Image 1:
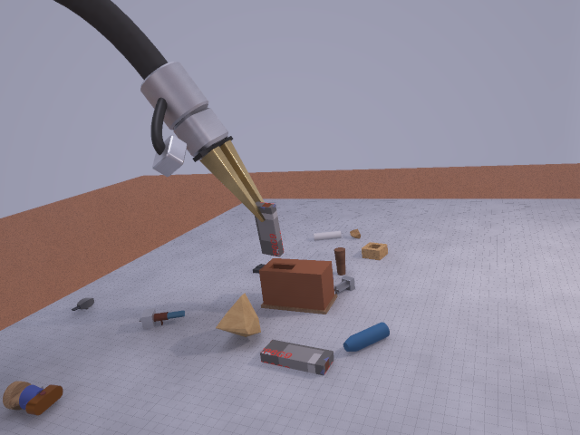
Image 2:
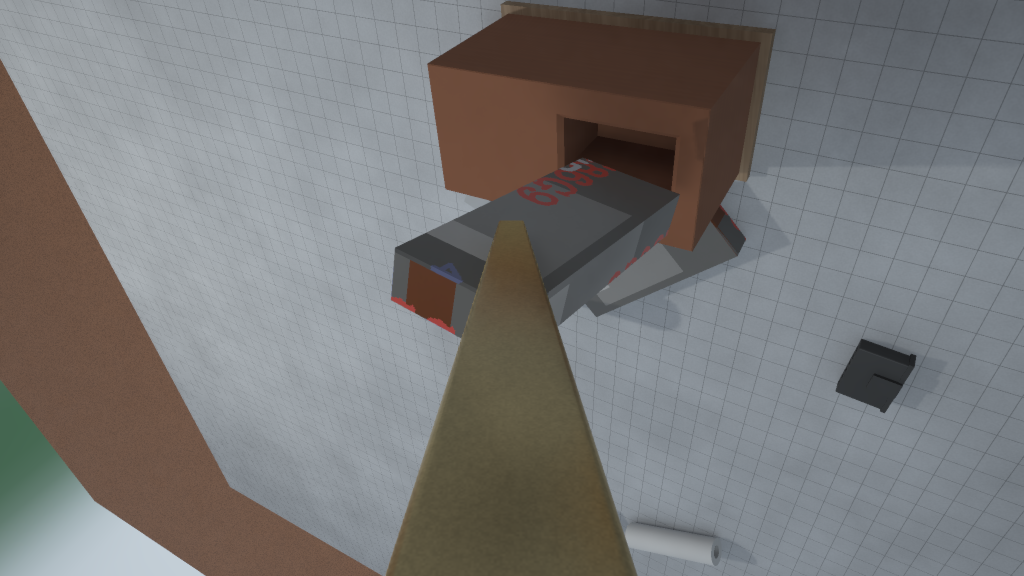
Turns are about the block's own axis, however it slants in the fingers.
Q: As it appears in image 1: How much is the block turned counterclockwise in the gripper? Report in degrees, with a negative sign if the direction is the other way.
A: -7

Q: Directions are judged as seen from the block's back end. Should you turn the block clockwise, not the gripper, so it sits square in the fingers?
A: no

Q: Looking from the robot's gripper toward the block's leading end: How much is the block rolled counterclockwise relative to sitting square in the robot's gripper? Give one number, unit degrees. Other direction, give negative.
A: -7

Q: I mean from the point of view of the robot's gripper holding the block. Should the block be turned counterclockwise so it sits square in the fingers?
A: yes
